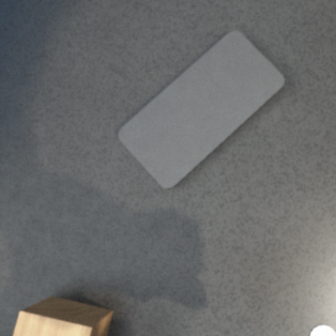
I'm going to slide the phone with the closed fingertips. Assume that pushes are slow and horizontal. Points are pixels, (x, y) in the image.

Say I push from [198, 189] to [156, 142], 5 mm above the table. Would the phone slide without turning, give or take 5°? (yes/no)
no
